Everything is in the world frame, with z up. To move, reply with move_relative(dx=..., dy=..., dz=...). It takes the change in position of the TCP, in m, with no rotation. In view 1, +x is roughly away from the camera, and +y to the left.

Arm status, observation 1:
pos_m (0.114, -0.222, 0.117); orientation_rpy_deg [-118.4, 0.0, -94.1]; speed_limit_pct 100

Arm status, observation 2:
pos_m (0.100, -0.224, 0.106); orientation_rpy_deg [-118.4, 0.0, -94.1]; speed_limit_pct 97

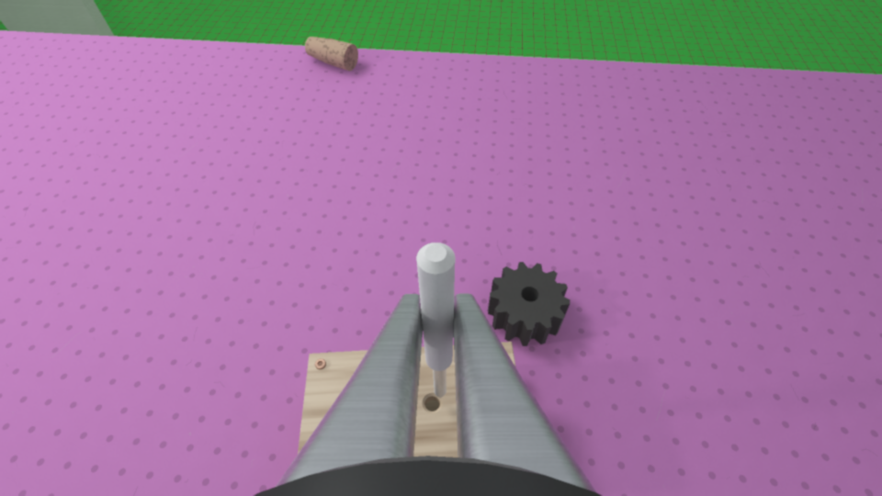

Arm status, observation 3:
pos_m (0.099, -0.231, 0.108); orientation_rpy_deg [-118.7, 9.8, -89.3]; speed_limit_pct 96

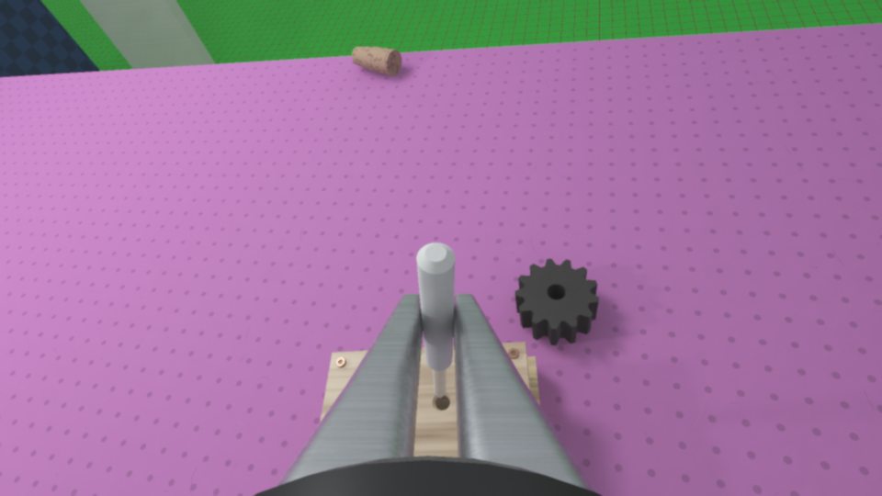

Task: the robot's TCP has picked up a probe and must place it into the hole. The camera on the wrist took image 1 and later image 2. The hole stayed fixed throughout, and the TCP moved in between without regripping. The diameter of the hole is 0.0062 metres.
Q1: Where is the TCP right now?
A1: (0.099, -0.231, 0.108)
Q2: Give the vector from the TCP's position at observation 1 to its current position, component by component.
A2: (-0.015, -0.009, -0.009)
